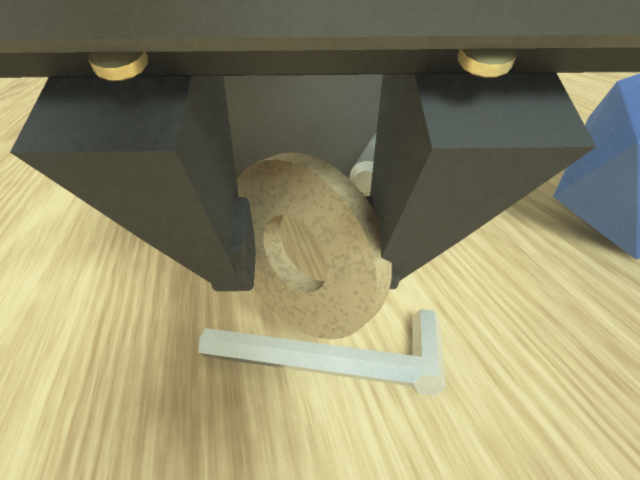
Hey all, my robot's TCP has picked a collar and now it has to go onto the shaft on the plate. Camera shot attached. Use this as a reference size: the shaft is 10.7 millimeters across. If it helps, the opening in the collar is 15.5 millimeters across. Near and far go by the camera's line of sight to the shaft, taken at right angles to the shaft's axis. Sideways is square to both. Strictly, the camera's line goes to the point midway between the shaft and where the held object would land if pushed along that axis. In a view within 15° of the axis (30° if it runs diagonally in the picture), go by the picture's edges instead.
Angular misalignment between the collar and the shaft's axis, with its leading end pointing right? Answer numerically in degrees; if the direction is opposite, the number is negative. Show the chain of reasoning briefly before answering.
Leading end at (310, 244)
10 mm back along its center line: (273, 267)
If it were straight, that would be at (292, 273)
The difference has a component of 19.4 px left
At about 5.77 px/mm, that's 19.4 / 5.77 = 3.4 mm
Its back end leans asin(3.4 / 10) = 20° that way, so its leading end points right
Final answer: 20
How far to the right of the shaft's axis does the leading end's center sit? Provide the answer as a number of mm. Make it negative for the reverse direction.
-4.0
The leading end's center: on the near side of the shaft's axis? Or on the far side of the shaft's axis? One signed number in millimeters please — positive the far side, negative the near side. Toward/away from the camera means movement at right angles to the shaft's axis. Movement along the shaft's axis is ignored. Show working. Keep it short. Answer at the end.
Leading end at (310, 244), shaft at (366, 182)
Gap along the axis ≈ 44.9 mm
Pushed straight on, it lands at (361, 161)
Its miss has a component of 15.4 px to the near side
Scale that way ≈ 3.4 px/mm
Offset = 15.4 / 3.4 = 4.5 mm
Final answer: -4.5
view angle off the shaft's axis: 26 degrees
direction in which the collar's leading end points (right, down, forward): [0.64, -0.40, 0.66]
